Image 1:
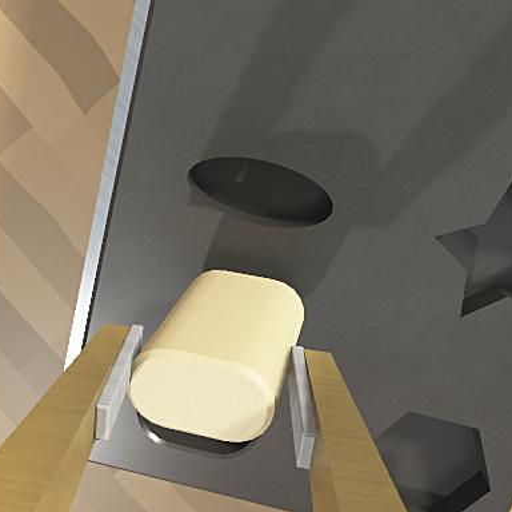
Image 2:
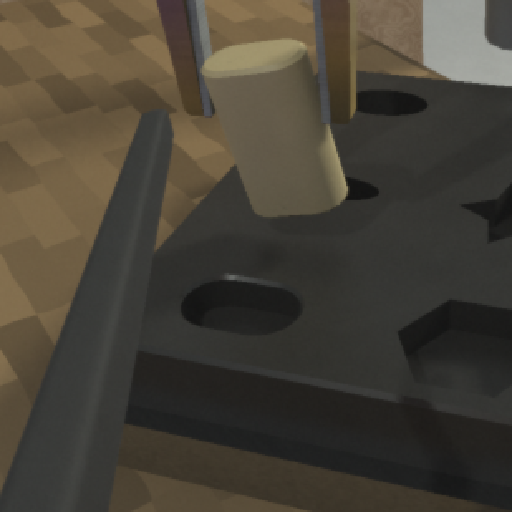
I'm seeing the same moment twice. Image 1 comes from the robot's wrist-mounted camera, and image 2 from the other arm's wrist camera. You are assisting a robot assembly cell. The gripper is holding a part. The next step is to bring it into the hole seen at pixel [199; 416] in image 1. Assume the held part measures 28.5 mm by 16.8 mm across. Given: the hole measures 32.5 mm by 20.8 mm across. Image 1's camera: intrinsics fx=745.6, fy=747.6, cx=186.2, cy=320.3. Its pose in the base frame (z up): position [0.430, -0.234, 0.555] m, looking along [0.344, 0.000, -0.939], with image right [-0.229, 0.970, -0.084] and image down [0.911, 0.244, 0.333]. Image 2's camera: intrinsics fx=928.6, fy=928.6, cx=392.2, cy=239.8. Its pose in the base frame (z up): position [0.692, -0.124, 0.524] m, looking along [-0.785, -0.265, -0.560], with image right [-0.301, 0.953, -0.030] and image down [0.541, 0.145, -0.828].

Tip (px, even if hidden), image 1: (245, 306)
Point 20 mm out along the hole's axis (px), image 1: (193, 453)
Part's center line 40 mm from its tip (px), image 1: (205, 382)
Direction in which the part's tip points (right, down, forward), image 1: [0.26, -0.38, 0.89]
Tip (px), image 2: (300, 201)
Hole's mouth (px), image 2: (240, 303)
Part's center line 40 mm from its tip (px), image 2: (259, 77)
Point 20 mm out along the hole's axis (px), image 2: (230, 240)
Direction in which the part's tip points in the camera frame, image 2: [0.21, 0.78, 0.59]
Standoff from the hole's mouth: 10 mm
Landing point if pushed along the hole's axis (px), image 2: (303, 230)
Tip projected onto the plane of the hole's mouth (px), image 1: (245, 293)
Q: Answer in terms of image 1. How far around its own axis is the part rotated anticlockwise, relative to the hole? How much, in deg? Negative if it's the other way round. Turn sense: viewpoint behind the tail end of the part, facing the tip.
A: +7.2
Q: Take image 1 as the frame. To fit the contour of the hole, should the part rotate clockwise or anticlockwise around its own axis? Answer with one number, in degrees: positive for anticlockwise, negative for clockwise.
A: -7.2
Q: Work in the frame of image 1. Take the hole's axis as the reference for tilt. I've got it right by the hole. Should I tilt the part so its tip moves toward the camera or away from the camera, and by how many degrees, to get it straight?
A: Tip away from the camera, 4.6°
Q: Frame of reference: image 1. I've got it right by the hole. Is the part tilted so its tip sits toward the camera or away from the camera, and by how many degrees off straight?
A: Tip toward the camera, 4.6°
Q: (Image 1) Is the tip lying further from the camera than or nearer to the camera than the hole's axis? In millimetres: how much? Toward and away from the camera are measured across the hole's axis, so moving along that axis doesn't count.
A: Nearer, 36 mm
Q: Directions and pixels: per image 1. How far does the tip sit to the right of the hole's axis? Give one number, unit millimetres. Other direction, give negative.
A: +9
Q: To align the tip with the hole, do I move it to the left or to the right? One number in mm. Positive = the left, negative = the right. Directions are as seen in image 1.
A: +9
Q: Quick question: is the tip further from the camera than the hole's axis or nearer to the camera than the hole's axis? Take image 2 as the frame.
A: Further
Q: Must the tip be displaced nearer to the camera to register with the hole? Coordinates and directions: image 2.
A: Yes
